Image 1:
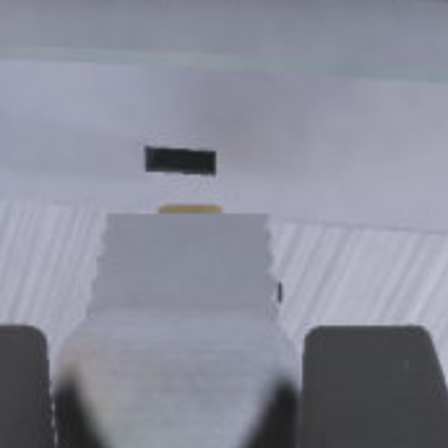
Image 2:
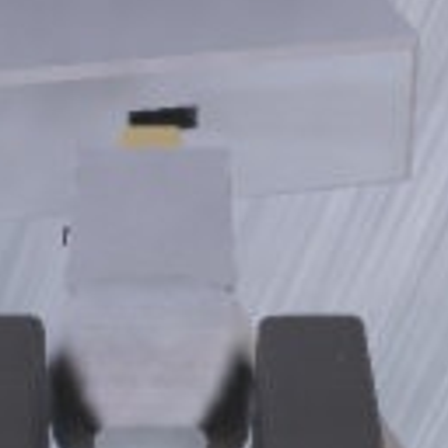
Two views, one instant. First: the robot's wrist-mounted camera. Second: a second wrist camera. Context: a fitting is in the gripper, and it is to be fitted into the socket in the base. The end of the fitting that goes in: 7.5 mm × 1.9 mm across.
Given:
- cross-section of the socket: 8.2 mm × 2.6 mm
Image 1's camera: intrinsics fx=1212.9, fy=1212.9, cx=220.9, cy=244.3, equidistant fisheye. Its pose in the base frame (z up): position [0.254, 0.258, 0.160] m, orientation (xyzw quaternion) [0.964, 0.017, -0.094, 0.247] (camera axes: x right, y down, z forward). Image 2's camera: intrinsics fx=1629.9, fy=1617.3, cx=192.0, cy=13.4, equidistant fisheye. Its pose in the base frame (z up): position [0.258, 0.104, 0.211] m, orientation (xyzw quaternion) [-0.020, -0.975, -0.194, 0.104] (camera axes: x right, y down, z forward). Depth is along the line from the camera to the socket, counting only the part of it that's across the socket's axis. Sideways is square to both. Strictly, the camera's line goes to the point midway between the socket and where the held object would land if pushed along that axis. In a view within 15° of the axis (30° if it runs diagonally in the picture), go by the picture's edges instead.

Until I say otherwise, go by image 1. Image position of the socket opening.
(180, 161)

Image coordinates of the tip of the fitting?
(190, 211)

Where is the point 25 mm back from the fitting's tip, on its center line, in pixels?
(184, 305)

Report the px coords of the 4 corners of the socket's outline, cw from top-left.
(147, 149), (212, 153), (213, 173), (148, 168)

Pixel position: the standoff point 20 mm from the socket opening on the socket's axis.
(139, 237)

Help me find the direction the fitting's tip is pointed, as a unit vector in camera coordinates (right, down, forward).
[0.00, -0.40, 0.92]

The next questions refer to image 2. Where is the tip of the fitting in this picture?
(151, 132)

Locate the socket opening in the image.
(162, 120)

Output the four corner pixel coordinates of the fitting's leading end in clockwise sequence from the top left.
(127, 127), (175, 127), (175, 137), (127, 137)

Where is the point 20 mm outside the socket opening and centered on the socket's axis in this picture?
(196, 193)

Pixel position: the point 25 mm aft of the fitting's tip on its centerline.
(150, 252)

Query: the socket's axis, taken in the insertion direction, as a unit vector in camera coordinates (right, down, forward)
[-0.21, -0.37, 0.90]

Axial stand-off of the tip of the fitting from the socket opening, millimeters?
8.1 mm

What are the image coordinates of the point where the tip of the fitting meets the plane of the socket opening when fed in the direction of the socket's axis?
(139, 104)

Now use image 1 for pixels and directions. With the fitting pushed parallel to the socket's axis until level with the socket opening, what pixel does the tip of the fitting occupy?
(204, 181)

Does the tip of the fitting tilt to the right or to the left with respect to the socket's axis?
left

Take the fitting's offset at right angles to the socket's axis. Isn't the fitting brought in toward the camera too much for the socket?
No

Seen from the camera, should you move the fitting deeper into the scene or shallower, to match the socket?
Shallower

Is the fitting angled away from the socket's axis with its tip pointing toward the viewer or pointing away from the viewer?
away

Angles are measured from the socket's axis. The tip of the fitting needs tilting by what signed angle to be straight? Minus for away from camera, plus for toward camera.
+9°

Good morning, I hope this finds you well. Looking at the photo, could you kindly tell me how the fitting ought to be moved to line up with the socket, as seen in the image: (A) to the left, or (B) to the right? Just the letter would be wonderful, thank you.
A

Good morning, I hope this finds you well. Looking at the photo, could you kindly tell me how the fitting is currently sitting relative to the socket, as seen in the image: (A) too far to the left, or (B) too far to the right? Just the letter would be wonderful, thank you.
B
